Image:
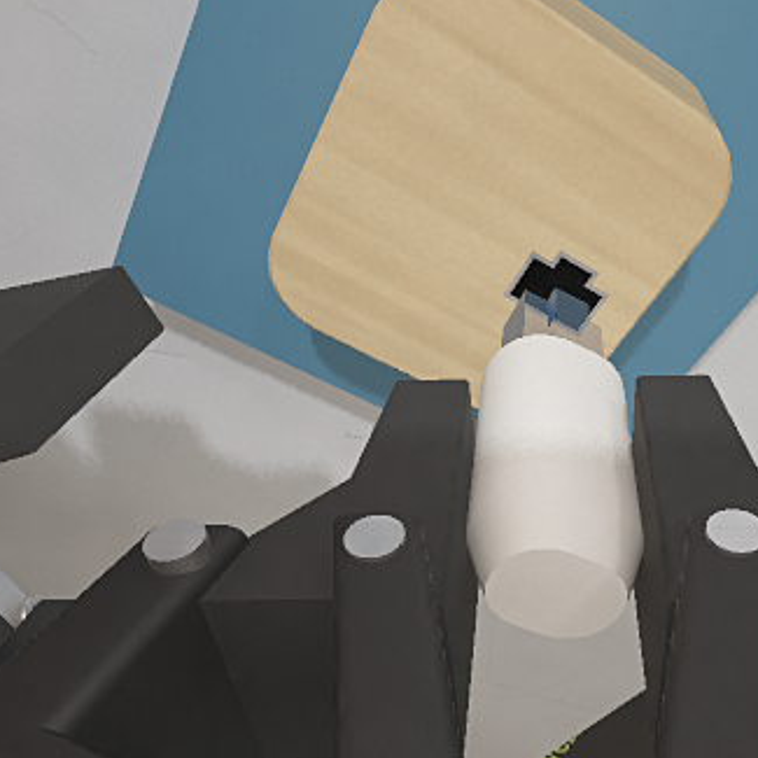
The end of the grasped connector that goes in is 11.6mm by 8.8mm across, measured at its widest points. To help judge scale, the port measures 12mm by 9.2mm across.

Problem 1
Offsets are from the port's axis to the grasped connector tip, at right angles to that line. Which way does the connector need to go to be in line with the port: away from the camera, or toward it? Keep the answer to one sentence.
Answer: It needs to go away from the camera.
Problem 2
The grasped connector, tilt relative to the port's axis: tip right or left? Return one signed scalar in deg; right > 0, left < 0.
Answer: 0
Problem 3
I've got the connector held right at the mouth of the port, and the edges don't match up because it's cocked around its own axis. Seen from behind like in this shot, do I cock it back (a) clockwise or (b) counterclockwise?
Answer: a
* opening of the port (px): (556, 295)
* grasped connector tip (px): (551, 326)
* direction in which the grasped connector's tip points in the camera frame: [0.00, -0.62, 0.79]
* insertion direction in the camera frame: [0.00, -0.62, 0.79]
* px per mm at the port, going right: 6.7
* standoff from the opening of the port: 11.7 mm
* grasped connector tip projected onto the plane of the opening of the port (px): (551, 286)
